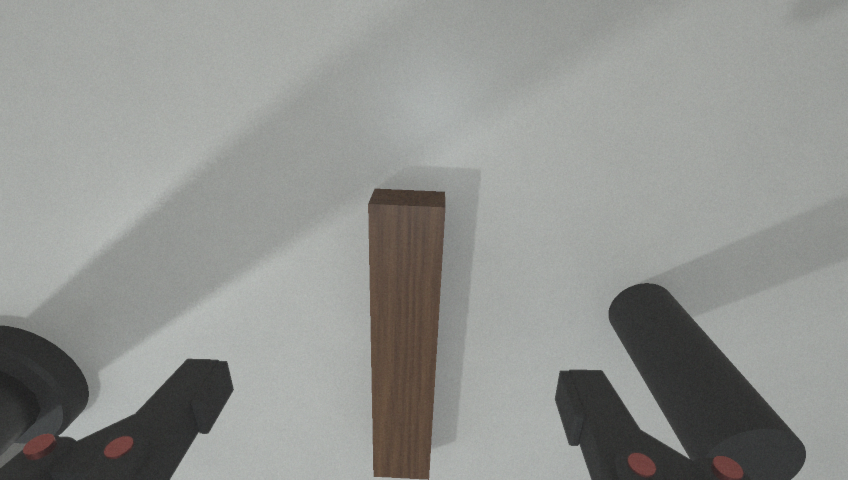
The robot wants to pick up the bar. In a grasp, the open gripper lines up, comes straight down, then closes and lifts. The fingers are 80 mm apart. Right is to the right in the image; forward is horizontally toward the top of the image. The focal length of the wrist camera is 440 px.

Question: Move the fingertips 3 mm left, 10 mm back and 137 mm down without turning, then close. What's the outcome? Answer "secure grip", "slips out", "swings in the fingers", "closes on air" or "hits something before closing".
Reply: secure grip

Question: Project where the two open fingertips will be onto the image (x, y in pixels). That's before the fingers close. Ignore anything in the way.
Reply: (337, 211) and (486, 214)

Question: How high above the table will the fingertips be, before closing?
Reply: 11 mm
